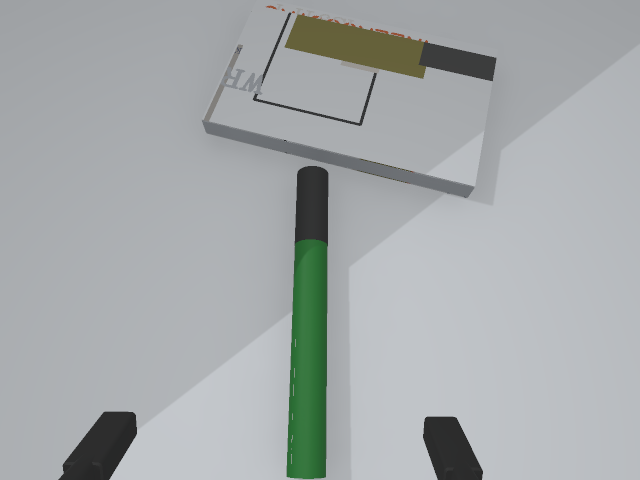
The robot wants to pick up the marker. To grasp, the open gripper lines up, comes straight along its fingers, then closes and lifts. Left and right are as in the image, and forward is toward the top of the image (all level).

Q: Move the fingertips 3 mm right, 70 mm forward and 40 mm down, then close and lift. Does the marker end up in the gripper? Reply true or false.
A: false
